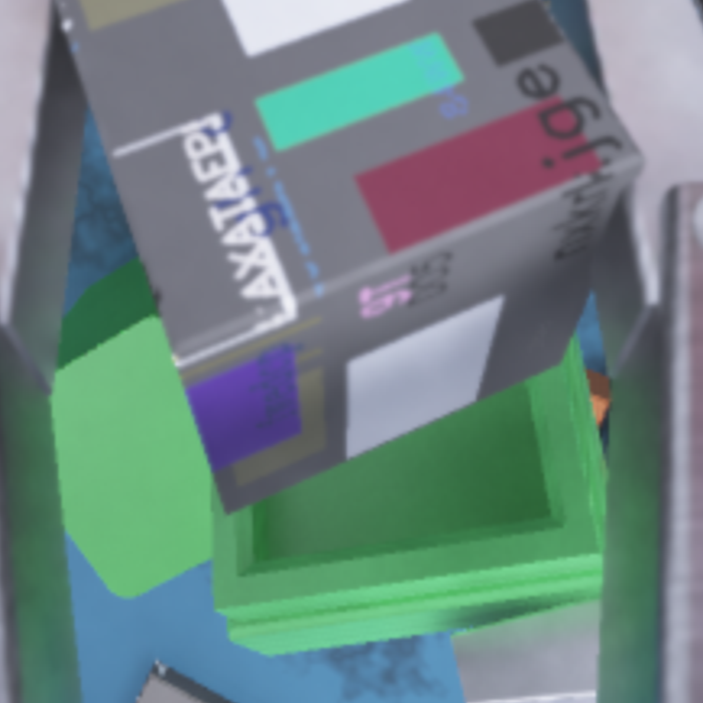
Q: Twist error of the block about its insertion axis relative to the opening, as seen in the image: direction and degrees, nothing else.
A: counterclockwise 18°
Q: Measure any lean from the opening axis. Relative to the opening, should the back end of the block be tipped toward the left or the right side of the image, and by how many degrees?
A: Toward the left side, 15 degrees
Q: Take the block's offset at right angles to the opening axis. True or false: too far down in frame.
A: True
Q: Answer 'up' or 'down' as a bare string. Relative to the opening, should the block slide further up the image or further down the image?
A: up
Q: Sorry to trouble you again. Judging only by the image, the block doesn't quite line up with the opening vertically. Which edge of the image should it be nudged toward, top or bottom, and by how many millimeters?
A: Top, 1.0 mm
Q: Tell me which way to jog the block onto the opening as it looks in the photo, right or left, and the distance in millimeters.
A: Left, 3.6 millimeters
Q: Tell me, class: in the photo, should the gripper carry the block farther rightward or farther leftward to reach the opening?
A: It should carry it farther leftward.
